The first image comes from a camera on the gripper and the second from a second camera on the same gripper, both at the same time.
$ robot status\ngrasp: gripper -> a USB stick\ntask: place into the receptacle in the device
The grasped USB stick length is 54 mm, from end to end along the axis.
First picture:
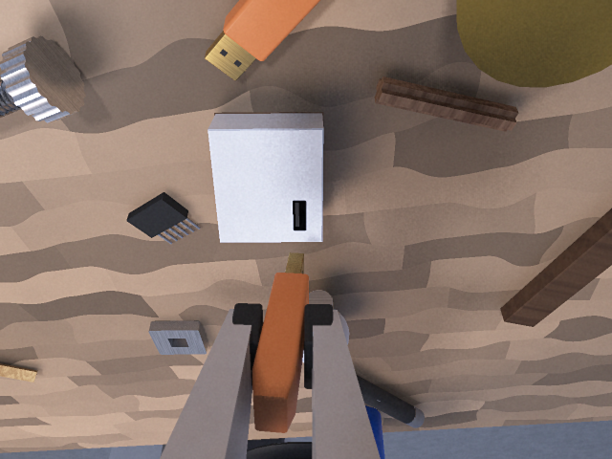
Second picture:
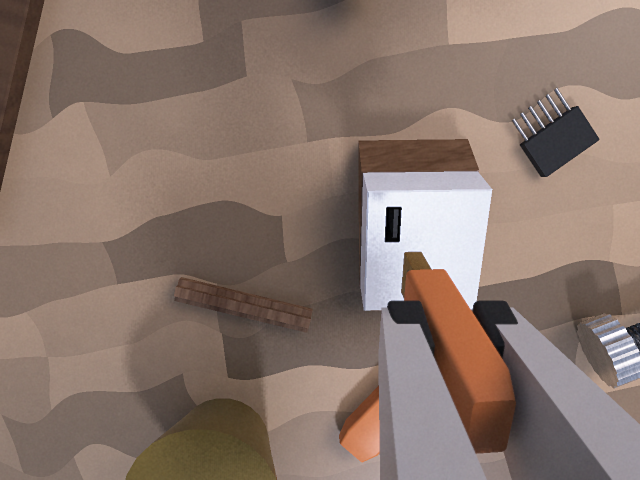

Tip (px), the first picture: (296, 269)
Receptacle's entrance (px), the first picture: (299, 215)
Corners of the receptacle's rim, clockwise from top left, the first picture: (292, 200), (306, 200), (306, 230), (293, 230)
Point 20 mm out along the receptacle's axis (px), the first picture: (298, 245)
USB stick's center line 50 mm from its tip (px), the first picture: (273, 400)
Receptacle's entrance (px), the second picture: (393, 224)
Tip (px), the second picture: (410, 272)
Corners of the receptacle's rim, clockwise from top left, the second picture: (386, 206), (401, 206), (399, 242), (384, 242)
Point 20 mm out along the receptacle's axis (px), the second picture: (402, 255)
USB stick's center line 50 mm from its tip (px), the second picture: (482, 411)
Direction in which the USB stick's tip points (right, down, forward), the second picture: [-0.09, -0.43, 0.90]
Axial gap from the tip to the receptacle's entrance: 32 mm
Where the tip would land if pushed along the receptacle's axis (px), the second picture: (394, 221)
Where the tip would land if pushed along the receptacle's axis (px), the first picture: (298, 218)

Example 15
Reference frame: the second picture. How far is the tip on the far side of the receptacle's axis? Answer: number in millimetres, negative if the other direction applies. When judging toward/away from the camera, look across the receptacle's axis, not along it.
-1

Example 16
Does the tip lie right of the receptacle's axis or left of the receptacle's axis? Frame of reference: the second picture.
Right

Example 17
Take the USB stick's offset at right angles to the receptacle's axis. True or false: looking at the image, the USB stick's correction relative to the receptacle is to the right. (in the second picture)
False

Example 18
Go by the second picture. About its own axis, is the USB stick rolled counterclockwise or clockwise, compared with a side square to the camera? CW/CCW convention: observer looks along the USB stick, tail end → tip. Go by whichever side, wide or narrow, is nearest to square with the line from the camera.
Clockwise

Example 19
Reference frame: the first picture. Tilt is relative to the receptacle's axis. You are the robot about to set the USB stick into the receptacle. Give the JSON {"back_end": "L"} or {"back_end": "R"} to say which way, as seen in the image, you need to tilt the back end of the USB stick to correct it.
{"back_end": "R"}

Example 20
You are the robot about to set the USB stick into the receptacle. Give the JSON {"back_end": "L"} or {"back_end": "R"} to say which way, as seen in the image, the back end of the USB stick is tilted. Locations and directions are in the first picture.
{"back_end": "L"}

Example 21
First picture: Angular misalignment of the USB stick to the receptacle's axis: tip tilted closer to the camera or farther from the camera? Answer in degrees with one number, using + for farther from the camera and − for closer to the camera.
-1
